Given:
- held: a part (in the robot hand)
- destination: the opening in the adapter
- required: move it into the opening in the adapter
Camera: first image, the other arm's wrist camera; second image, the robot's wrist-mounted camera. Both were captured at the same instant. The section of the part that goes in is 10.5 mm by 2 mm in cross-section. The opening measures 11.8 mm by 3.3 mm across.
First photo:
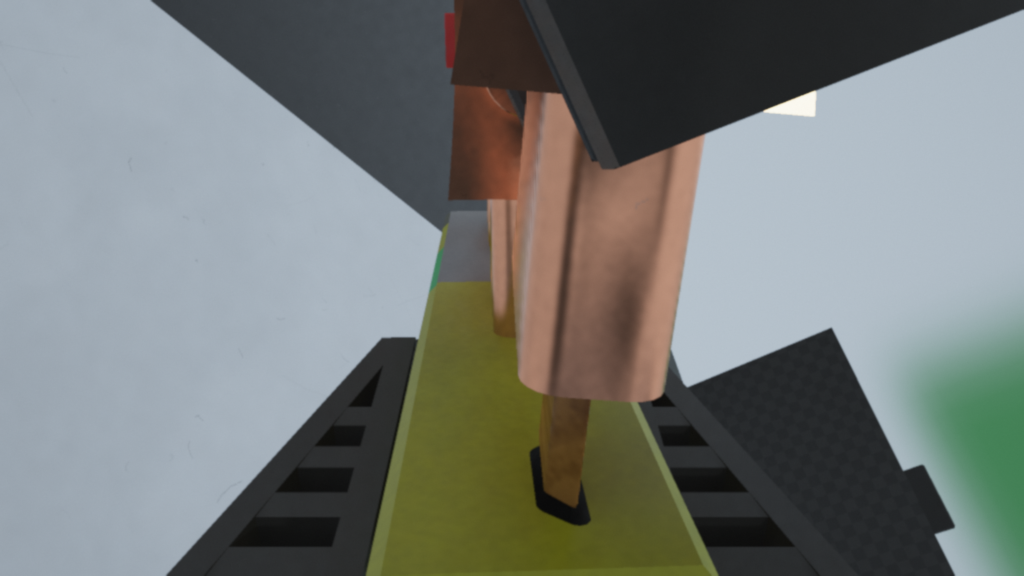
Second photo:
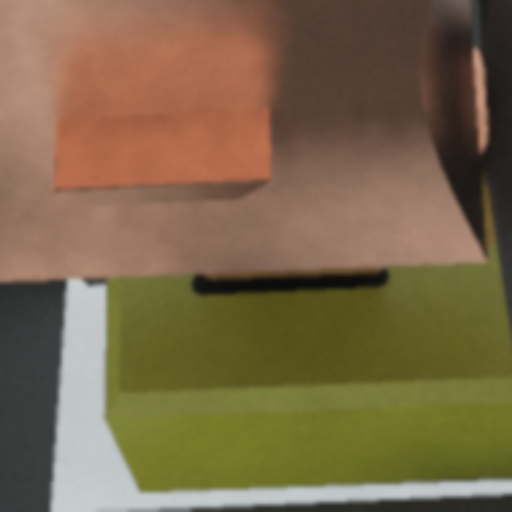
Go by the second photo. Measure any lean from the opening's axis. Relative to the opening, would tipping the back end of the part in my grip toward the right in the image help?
Yes
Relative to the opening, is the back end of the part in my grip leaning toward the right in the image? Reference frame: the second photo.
No
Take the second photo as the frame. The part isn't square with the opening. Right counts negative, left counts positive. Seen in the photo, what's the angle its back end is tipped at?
3°
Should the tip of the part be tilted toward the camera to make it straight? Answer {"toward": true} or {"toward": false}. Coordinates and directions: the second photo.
{"toward": true}
